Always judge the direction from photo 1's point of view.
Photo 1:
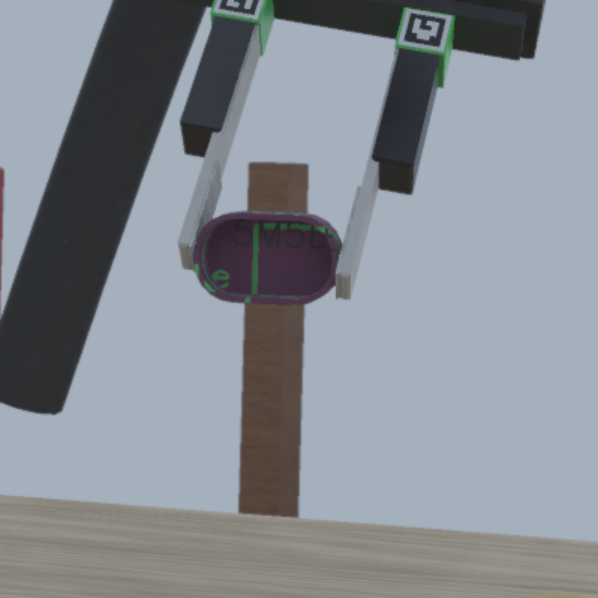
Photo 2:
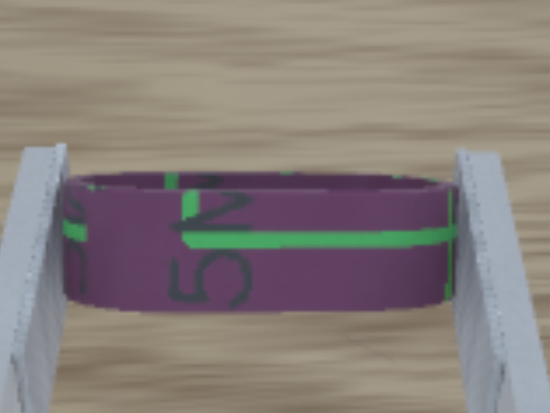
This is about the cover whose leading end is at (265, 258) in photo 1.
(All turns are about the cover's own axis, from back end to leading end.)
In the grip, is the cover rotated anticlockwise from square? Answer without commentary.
Yes
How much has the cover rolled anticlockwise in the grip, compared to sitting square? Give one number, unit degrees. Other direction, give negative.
8.5
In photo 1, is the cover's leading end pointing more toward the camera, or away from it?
Toward
